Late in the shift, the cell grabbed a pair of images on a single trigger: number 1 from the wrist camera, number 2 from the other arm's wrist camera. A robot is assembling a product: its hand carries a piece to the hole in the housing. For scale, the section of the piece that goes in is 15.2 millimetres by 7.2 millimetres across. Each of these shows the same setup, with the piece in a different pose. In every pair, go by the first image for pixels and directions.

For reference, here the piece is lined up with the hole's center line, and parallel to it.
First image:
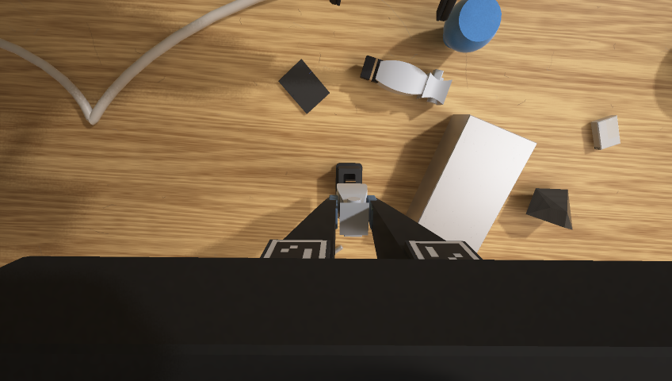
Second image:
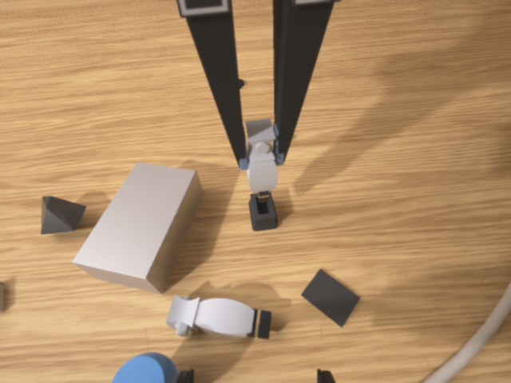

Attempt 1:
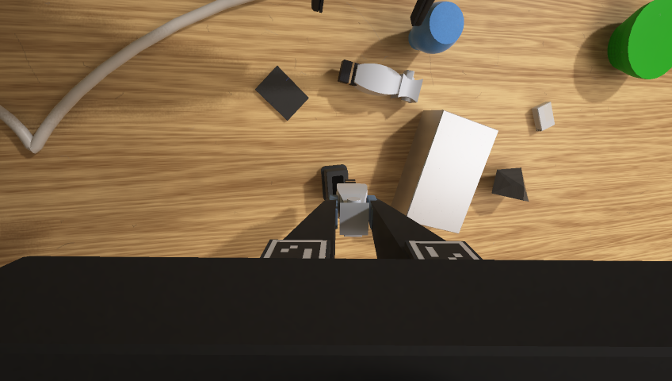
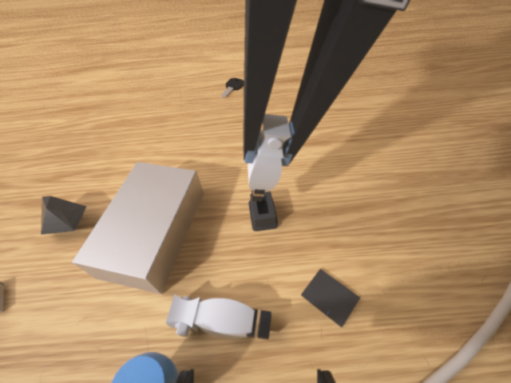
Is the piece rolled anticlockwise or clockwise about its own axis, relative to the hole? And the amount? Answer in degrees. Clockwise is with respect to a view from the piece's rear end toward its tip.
Clockwise, 4°
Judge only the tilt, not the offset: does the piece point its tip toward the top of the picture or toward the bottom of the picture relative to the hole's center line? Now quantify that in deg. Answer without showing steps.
0°
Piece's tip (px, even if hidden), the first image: (350, 189)
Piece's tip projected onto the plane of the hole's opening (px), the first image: (343, 183)
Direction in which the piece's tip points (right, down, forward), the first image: [-0.01, -0.24, 0.97]

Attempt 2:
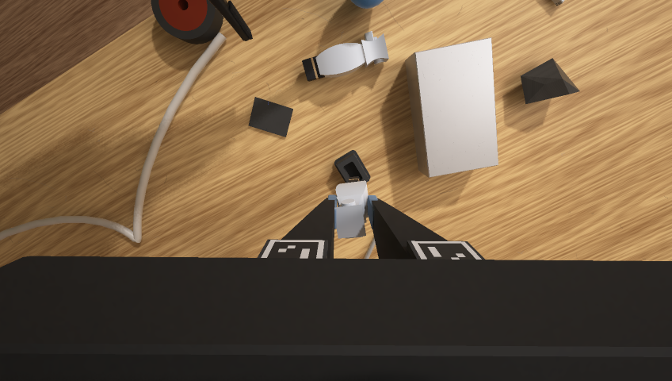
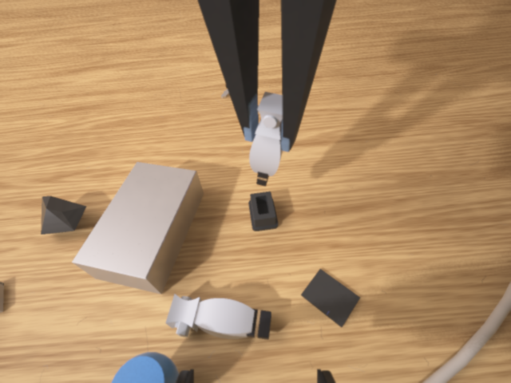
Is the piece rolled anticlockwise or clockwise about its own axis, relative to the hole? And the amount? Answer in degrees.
Clockwise, 22°
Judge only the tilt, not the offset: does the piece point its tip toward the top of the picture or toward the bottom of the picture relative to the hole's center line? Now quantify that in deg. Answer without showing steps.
Up, 4°
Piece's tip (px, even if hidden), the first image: (355, 186)
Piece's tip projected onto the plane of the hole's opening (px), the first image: (353, 178)
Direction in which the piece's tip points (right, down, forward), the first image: [0.10, -0.30, 0.95]

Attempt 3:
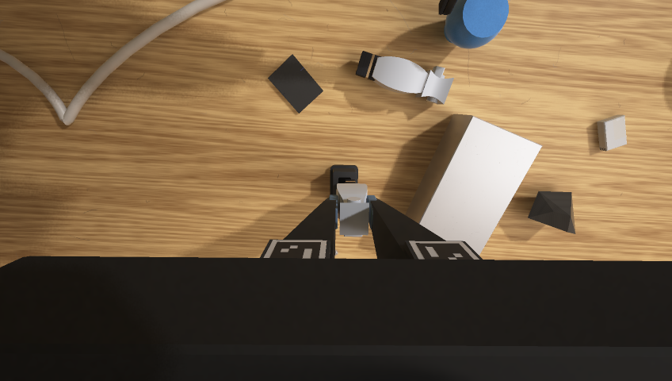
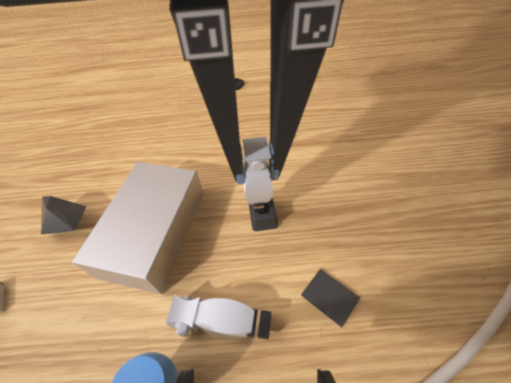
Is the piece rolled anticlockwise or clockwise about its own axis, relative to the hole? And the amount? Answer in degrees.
0°
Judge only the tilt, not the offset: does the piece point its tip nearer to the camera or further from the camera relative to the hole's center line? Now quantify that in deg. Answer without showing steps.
Further, 2°
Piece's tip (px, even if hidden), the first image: (349, 189)
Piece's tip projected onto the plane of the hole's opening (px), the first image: (349, 188)
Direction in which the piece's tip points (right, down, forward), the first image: [-0.01, -0.24, 0.97]

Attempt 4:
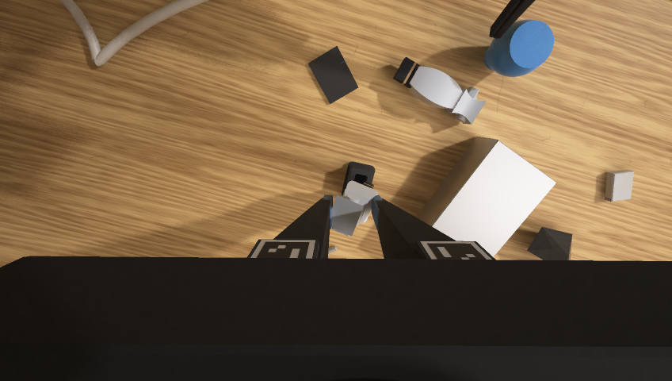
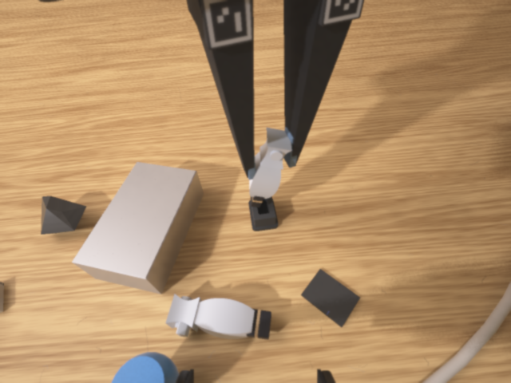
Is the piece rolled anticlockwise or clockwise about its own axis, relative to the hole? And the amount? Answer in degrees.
Clockwise, 8°
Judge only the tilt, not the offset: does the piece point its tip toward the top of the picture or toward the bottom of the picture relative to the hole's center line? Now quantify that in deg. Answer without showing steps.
Down, 3°
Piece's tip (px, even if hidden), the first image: (366, 192)
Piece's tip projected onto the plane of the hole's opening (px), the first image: (365, 190)
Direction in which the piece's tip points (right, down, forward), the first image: [0.26, -0.18, 0.95]

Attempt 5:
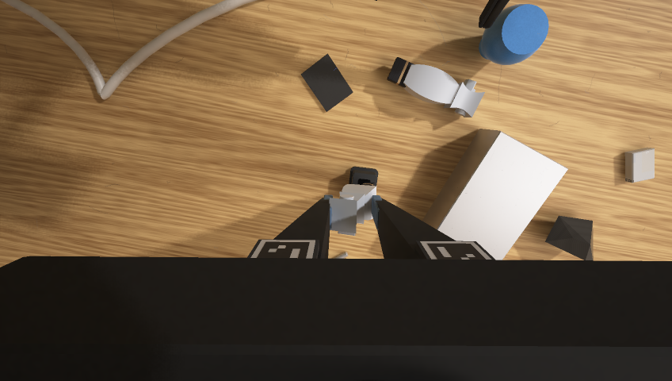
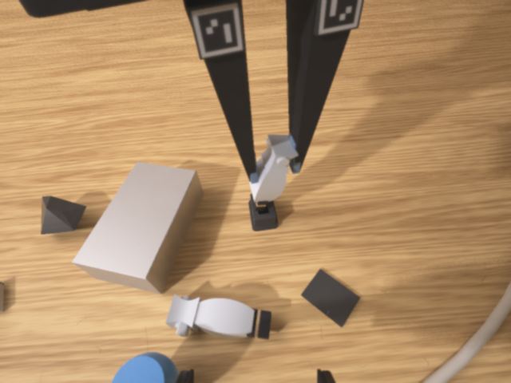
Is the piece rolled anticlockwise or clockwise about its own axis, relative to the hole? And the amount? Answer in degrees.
Anticlockwise, 6°
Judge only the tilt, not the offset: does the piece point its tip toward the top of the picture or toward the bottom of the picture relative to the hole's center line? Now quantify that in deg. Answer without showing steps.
Down, 3°
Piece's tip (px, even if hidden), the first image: (369, 192)
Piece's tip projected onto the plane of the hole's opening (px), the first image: (369, 191)
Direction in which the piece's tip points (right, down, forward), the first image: [0.32, -0.18, 0.93]
